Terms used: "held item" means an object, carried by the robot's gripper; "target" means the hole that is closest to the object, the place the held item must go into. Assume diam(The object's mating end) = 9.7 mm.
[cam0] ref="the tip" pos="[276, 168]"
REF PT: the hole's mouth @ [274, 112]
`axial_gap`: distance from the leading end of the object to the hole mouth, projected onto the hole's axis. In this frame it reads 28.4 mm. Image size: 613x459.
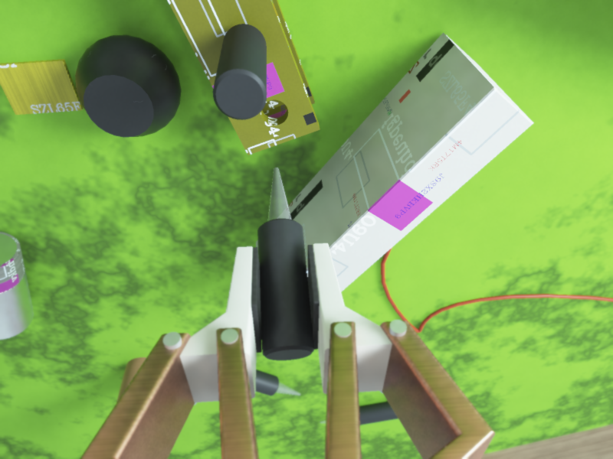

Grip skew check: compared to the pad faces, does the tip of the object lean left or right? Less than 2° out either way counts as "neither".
neither
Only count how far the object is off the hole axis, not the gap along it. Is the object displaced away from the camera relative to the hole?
Yes
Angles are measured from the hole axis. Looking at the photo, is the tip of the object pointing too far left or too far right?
It's pointing too far left.
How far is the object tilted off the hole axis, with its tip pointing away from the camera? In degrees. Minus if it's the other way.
-21.3
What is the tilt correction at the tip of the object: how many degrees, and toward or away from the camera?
21.3° away from the camera
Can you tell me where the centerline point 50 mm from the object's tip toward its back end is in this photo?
[284, 288]
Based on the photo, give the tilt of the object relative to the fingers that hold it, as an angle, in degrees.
21.3°
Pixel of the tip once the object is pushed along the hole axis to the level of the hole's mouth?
[274, 133]
